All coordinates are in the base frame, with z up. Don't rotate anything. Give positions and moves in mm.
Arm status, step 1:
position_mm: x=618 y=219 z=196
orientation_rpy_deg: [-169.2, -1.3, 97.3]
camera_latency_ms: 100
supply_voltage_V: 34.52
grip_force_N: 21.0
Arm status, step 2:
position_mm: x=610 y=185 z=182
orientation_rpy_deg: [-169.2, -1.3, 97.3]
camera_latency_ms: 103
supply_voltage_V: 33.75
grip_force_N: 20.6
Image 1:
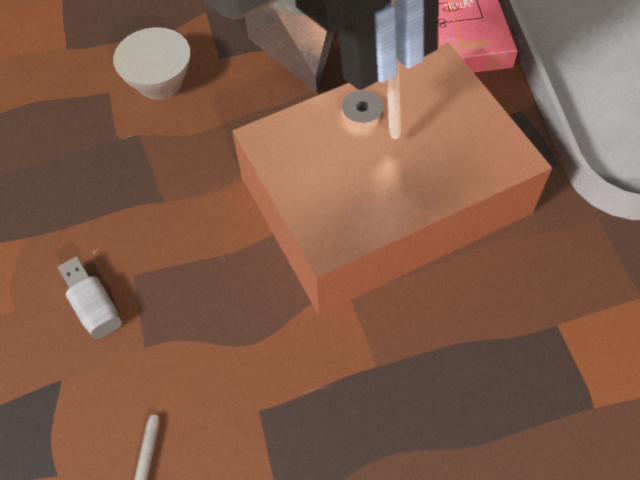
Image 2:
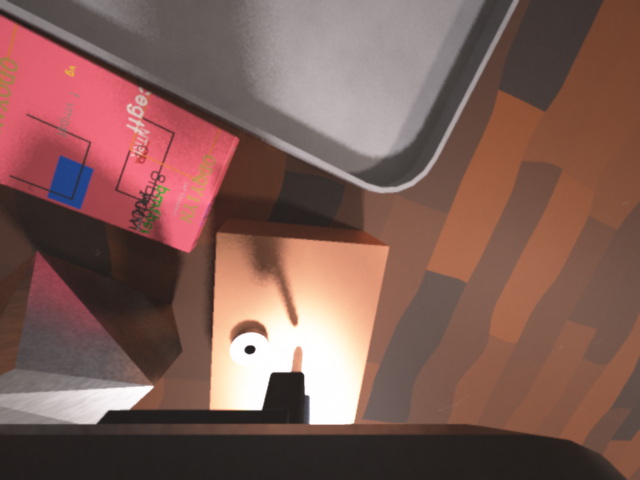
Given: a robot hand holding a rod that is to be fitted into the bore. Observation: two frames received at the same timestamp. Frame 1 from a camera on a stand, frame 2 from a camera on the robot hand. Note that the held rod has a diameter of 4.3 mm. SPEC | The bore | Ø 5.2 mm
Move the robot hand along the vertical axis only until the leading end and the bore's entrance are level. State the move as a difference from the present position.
x=0 y=0 z=-3
